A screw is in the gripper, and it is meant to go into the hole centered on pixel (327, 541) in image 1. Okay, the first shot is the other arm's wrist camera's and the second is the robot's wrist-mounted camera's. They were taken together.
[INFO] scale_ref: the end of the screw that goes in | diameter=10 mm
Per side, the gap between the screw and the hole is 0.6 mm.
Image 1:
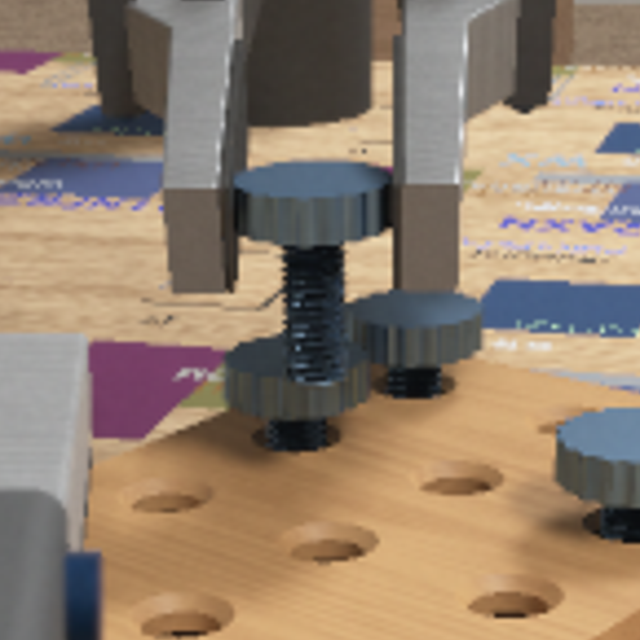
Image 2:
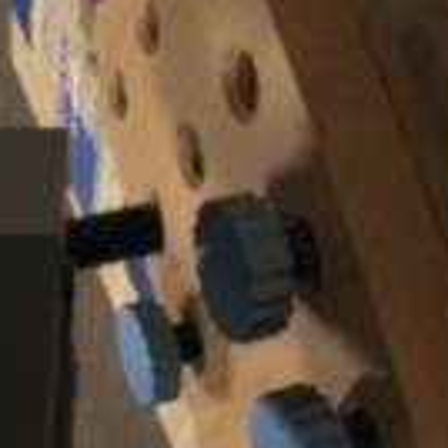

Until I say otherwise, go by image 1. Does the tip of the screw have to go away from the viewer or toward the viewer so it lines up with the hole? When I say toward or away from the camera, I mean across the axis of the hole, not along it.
toward

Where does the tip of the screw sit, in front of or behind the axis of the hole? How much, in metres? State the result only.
behind, 0.0247 m

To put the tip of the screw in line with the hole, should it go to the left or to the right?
right
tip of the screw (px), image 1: (316, 377)
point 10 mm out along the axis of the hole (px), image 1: (326, 478)
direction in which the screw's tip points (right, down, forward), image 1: [0.03, 0.87, 0.50]
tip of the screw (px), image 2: (156, 228)
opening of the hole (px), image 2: (189, 156)
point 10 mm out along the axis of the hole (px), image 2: (143, 164)
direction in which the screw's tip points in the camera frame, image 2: [0.94, -0.20, 0.29]
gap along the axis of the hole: 0.0170 m
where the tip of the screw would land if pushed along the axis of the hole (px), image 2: (242, 210)
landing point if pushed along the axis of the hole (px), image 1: (318, 481)
